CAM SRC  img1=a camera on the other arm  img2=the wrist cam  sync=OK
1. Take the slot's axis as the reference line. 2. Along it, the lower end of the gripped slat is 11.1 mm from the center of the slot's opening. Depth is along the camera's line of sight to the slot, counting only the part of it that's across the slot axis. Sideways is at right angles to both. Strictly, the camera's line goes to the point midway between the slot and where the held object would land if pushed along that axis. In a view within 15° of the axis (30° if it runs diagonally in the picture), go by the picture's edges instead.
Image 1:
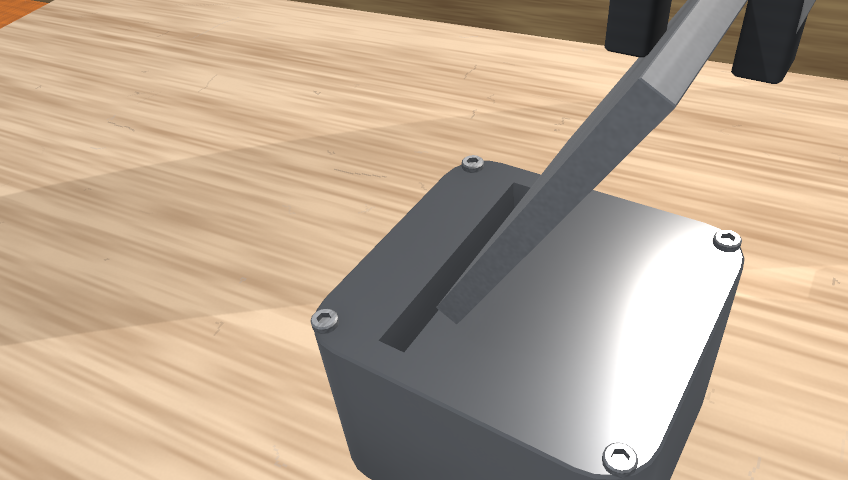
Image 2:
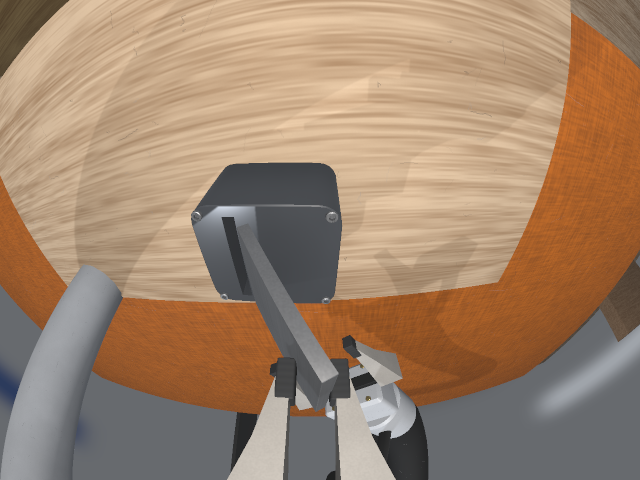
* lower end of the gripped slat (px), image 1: (517, 223)
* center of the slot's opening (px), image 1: (465, 257)
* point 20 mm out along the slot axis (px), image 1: (460, 192)
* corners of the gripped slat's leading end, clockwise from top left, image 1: (567, 140), (584, 154), (456, 324), (435, 307)
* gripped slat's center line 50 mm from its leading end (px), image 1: (643, 83)
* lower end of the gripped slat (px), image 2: (252, 270)
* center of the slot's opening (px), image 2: (238, 261)
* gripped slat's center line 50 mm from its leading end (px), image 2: (295, 351)
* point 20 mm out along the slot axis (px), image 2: (230, 288)
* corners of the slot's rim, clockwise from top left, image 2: (221, 217), (233, 217), (252, 295), (242, 294)
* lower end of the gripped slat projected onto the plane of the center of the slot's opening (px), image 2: (255, 255)
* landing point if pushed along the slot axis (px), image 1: (517, 258)
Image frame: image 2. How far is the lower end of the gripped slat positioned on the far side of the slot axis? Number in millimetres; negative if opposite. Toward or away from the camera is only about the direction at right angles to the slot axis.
-9.2
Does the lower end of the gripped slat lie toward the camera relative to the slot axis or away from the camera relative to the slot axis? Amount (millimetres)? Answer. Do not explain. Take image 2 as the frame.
toward, 9.2 mm
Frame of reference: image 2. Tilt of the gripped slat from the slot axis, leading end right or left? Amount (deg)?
left, 29°
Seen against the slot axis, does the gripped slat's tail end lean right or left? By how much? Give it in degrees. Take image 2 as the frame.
right, 29°
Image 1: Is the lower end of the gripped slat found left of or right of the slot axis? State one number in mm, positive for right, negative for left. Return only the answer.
12.5
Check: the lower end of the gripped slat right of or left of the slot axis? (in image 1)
right
